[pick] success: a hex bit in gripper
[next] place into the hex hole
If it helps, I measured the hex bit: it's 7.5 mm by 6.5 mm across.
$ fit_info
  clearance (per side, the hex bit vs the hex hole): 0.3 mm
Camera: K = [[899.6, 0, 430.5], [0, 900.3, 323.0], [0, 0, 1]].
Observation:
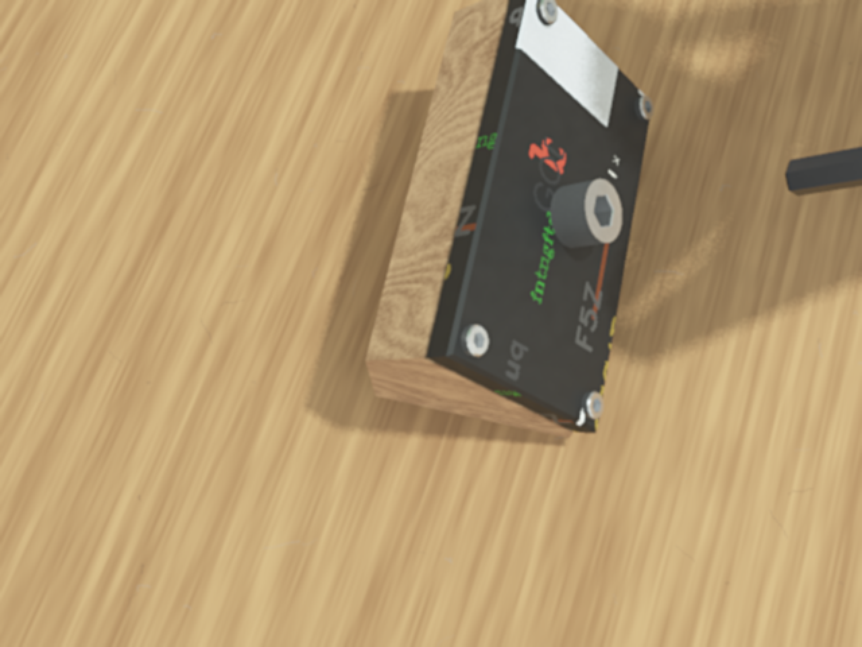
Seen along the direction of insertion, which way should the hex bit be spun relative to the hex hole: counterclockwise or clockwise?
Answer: It should be spun counterclockwise.
